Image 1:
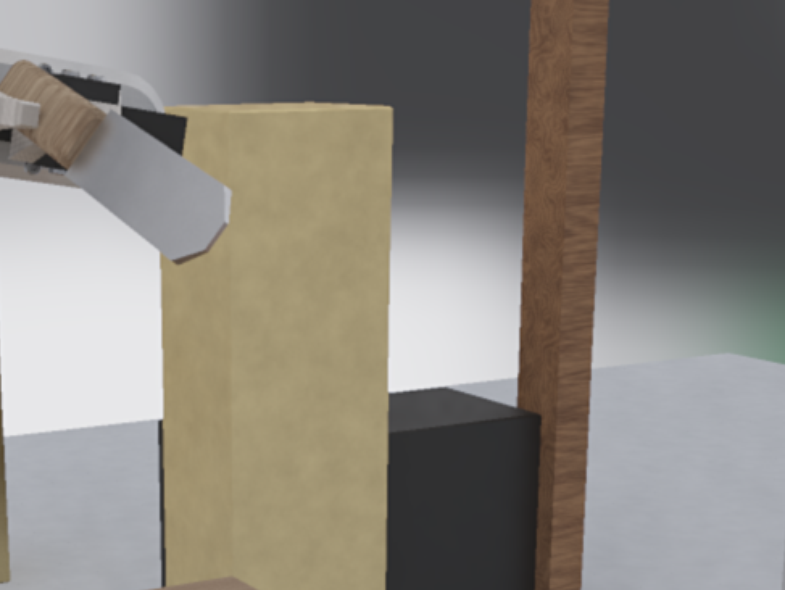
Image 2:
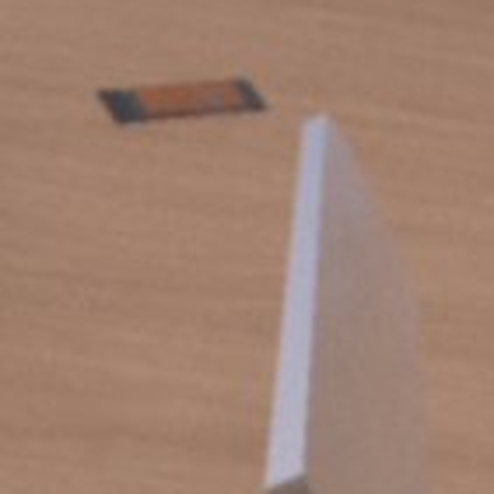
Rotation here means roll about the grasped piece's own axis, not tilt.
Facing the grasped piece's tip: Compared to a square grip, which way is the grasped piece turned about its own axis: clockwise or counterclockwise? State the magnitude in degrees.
25° clockwise
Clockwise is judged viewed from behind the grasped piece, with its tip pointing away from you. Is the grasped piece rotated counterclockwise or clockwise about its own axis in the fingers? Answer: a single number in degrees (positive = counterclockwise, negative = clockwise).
25
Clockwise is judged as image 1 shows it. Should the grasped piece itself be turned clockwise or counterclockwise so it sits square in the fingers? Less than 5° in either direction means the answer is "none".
Counterclockwise
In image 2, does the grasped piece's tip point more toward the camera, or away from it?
Away
